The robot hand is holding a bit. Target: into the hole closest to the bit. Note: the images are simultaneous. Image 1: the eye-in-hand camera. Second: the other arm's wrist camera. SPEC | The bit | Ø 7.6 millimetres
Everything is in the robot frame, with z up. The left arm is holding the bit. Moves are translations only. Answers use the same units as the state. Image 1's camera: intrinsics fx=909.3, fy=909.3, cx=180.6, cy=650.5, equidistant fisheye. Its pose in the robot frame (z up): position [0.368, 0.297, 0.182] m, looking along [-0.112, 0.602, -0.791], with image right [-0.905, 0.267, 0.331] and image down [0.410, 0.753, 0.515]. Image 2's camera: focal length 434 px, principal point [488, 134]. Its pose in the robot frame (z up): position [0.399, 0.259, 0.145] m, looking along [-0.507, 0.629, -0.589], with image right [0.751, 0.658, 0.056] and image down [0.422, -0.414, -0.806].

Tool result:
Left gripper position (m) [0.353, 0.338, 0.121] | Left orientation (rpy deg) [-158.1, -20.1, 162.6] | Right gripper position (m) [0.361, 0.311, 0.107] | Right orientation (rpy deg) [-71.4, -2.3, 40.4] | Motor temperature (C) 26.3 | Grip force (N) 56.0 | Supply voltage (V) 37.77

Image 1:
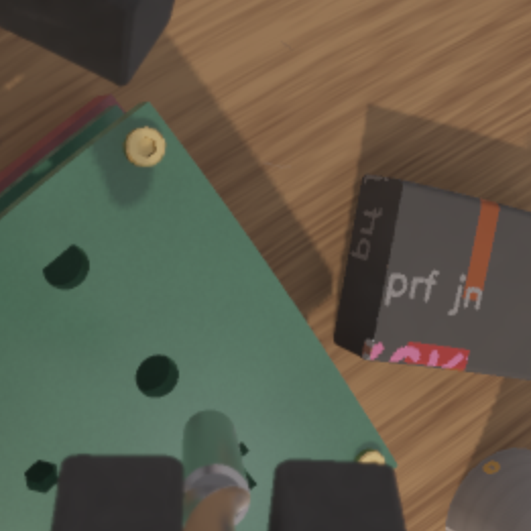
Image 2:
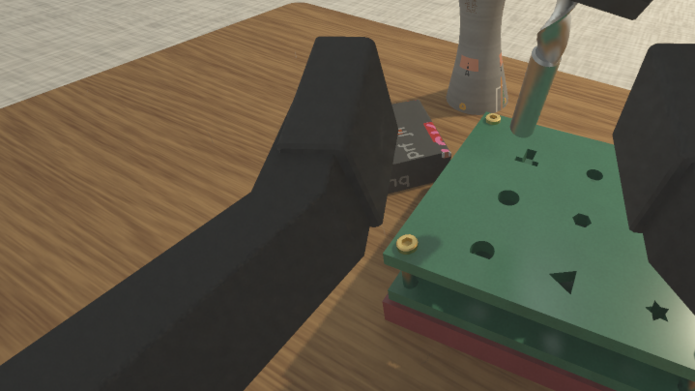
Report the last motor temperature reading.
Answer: 26.3 C
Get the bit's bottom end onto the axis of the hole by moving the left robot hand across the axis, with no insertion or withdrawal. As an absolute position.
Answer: [0.351, 0.339, 0.121]
